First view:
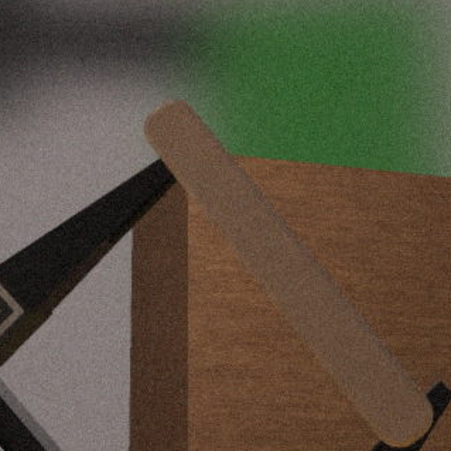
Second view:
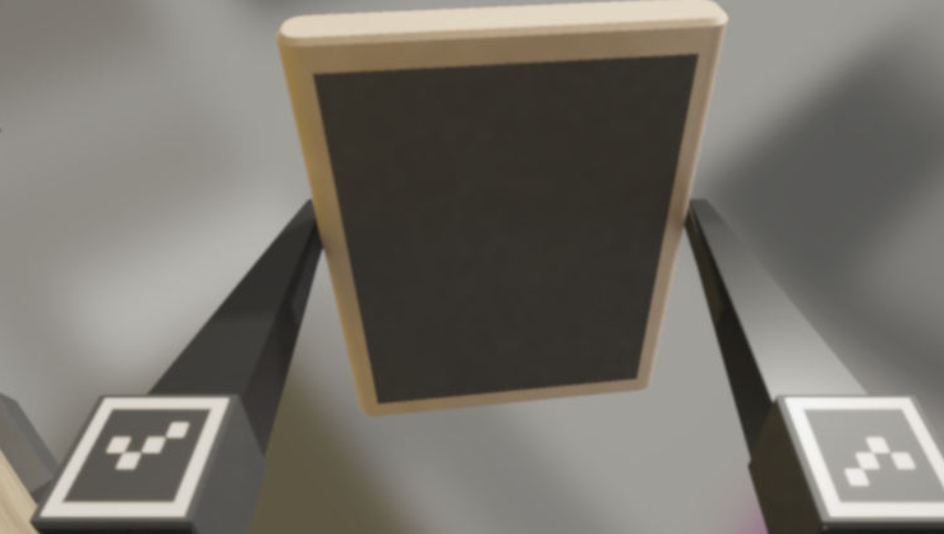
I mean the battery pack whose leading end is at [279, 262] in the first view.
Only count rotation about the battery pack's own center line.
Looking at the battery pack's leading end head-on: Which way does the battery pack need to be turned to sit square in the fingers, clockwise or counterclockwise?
counterclockwise
